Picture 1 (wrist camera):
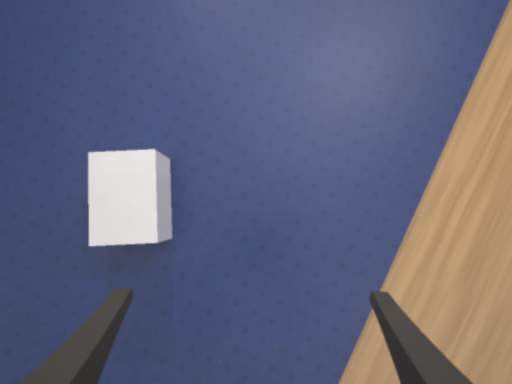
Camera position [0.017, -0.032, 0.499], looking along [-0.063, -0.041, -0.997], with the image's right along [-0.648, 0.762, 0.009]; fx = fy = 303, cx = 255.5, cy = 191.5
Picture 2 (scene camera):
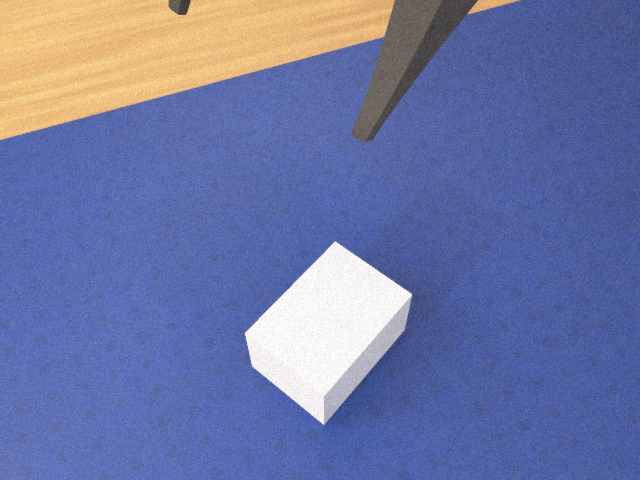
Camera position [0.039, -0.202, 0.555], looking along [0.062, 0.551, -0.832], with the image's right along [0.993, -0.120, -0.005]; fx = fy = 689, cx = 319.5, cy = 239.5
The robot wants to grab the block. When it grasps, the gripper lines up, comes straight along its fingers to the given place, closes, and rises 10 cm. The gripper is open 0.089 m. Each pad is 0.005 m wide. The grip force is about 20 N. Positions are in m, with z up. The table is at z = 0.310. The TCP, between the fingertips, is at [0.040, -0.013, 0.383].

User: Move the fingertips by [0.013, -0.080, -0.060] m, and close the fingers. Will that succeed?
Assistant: Yes.

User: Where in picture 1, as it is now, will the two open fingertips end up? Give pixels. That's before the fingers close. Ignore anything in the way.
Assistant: [55, 191] and [209, 194]

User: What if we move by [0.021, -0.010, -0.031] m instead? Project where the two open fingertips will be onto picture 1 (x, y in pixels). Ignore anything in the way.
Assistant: [113, 295] and [301, 298]

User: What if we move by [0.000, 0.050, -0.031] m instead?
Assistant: [239, 346] and [428, 348]

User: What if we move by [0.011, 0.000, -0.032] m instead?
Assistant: [143, 293] and [329, 296]

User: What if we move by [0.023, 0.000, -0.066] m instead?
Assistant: [151, 293] and [302, 295]
